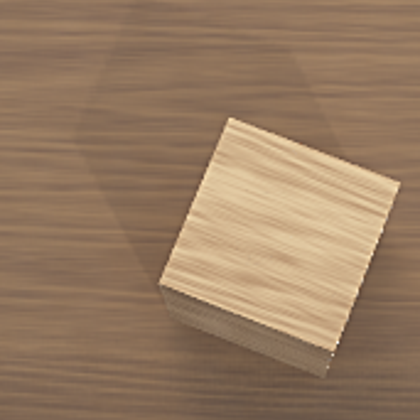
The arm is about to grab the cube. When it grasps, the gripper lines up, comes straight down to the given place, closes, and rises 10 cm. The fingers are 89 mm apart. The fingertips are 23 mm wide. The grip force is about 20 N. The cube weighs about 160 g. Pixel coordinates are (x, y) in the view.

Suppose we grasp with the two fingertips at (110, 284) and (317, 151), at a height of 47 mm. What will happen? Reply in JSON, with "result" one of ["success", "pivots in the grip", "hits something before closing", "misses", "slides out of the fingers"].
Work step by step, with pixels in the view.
Way in: a finger hits the cube at (339, 161).
Answer: {"result": "hits something before closing"}
